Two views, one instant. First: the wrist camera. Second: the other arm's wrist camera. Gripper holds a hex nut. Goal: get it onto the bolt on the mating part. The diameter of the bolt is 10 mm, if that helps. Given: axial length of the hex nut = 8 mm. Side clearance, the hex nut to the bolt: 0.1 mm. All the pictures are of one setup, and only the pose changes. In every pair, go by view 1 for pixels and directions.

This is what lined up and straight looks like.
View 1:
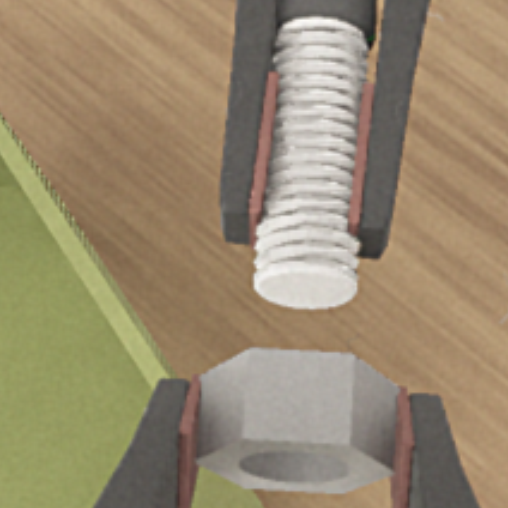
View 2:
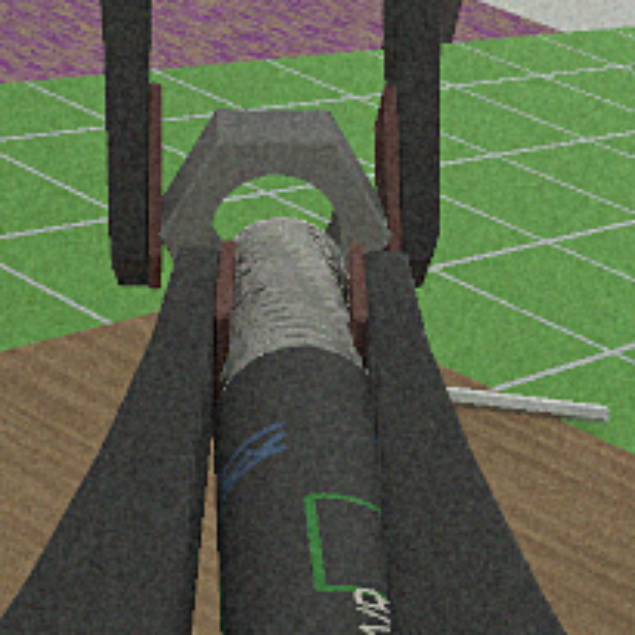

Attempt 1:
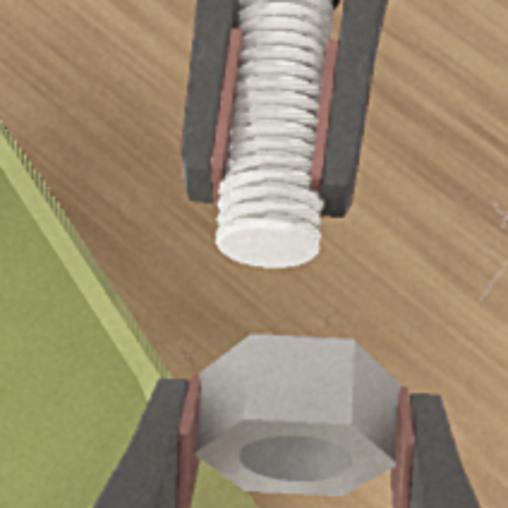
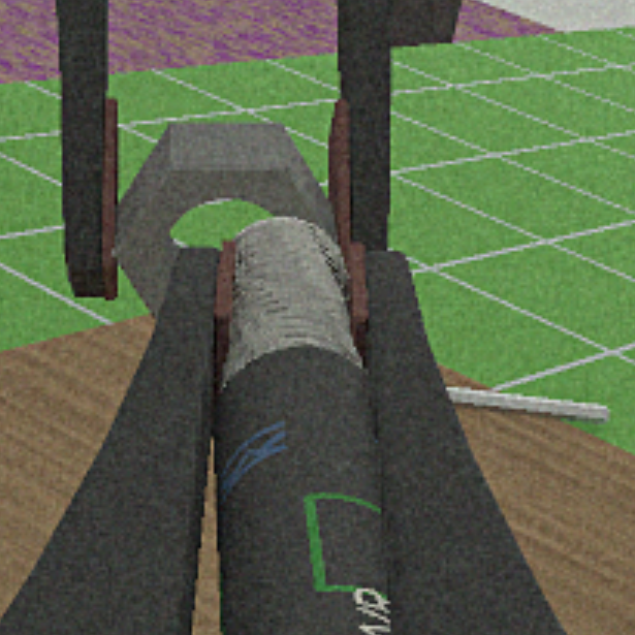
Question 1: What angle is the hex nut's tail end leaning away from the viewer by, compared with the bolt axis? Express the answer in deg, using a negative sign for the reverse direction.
-7
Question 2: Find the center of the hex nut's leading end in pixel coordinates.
(300, 375)
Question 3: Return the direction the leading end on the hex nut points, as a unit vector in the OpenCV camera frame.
[0.05, -0.89, 0.46]

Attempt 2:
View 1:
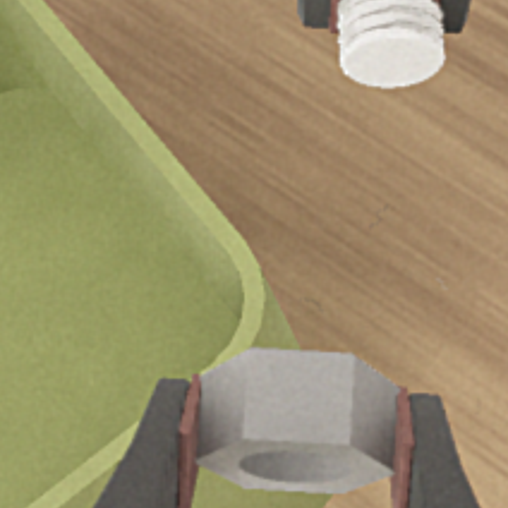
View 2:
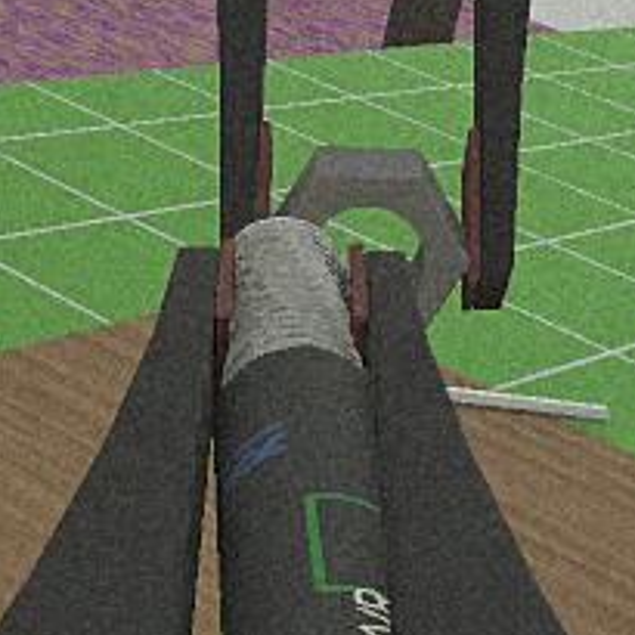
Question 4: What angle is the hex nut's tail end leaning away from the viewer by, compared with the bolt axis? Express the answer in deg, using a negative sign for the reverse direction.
0
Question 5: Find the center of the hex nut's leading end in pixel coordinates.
(300, 379)
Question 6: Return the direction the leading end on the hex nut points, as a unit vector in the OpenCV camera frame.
[0.06, -0.94, 0.34]

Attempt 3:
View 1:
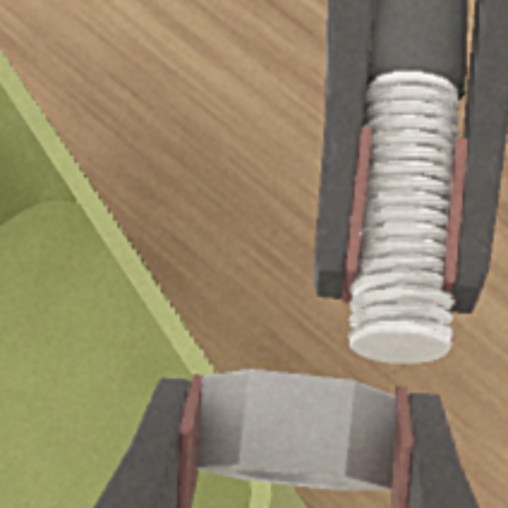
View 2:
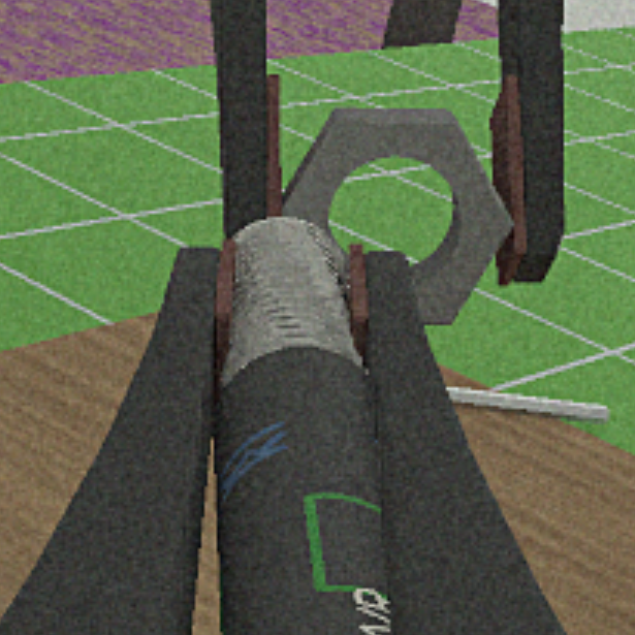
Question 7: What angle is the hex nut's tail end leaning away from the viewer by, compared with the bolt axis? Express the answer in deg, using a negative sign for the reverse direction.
10
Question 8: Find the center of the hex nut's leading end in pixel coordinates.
(301, 386)
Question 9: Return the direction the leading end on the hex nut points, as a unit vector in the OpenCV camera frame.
[0.11, -0.98, 0.15]

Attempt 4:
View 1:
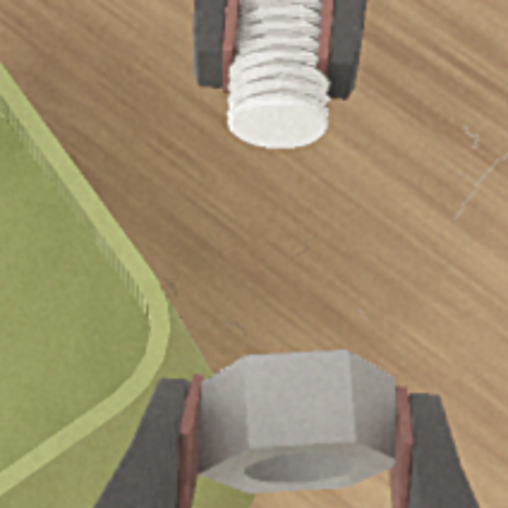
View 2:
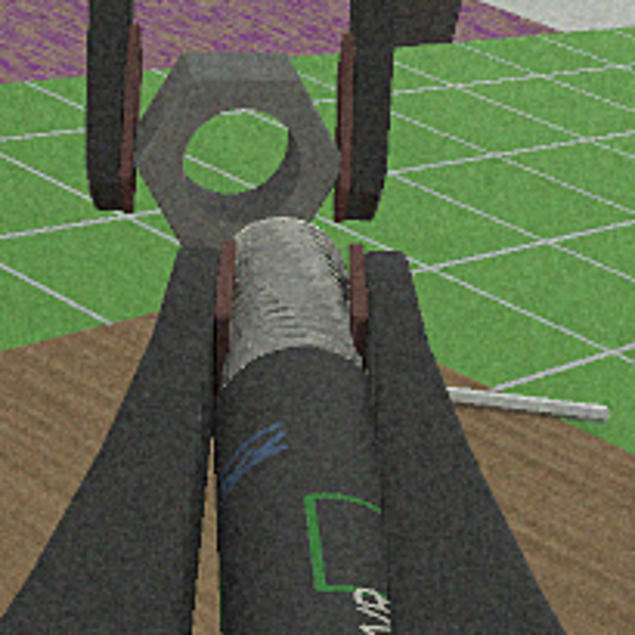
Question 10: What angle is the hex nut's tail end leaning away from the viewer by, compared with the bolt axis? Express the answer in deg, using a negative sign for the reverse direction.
1
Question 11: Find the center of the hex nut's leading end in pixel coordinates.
(294, 379)
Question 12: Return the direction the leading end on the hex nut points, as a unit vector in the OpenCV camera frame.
[-0.07, -0.95, 0.32]
